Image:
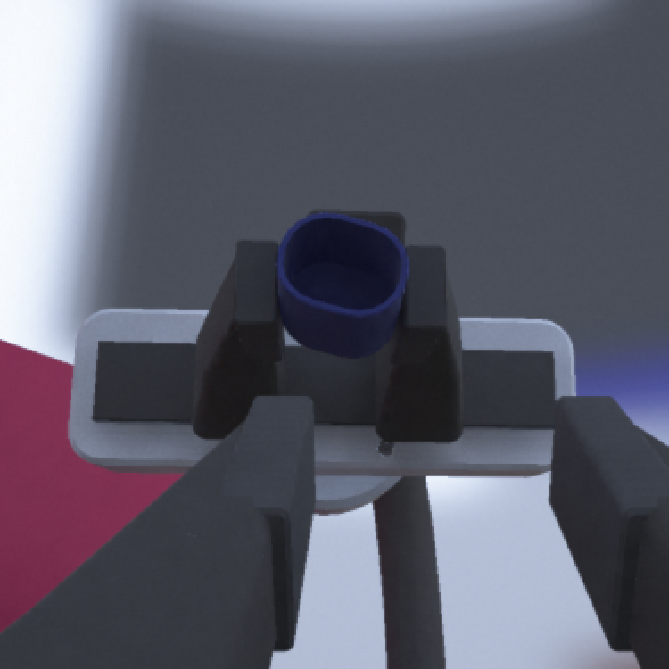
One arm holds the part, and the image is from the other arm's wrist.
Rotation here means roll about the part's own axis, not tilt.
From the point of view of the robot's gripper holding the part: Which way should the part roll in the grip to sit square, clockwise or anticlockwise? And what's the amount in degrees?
Clockwise, 15 degrees
